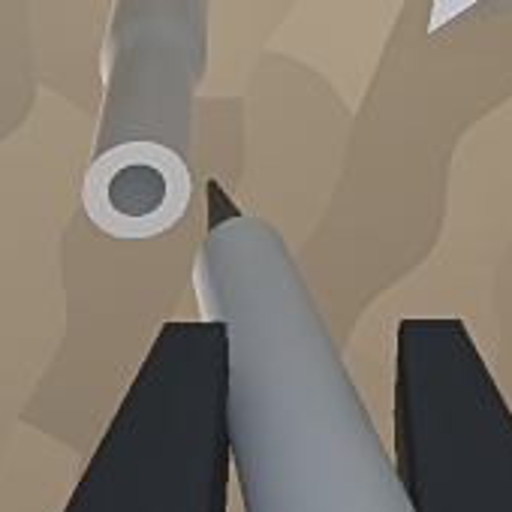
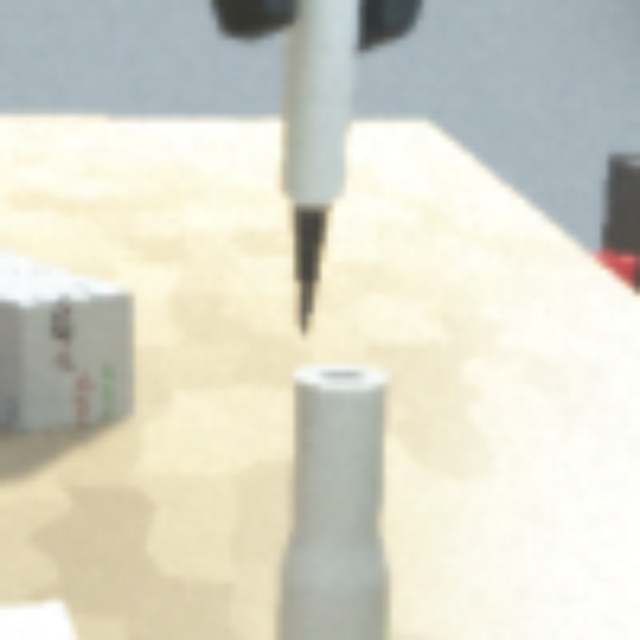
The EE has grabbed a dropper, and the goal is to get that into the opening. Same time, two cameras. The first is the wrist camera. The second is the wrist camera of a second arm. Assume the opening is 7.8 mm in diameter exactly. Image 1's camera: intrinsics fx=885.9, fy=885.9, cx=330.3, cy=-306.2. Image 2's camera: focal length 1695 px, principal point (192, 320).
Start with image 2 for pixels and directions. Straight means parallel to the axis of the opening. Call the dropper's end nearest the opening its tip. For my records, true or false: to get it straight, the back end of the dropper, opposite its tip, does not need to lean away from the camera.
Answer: False
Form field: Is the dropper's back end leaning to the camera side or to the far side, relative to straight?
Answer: The back end leans 20° to the camera side.
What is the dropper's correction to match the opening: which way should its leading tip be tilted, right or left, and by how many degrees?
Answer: Right, 2 degrees
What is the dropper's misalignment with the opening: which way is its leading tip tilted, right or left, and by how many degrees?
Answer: Left, 2 degrees
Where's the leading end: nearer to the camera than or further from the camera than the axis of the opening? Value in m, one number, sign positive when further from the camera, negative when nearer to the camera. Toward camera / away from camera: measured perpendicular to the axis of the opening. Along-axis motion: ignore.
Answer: -0.011
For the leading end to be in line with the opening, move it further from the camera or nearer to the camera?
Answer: Further
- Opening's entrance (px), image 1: (137, 190)
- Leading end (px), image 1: (211, 183)
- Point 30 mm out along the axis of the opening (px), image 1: (110, 391)
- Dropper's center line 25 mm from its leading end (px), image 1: (242, 270)
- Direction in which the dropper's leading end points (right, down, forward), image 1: [-0.25, 0.18, 0.95]
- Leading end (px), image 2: (303, 335)
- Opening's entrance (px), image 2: (341, 376)
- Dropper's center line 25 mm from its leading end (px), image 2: (312, 184)
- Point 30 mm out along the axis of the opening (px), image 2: (348, 183)
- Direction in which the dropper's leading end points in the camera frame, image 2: [-0.02, 0.85, 0.53]
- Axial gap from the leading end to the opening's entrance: 0.009 m
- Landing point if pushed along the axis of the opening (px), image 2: (302, 391)
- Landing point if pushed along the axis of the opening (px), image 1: (212, 140)
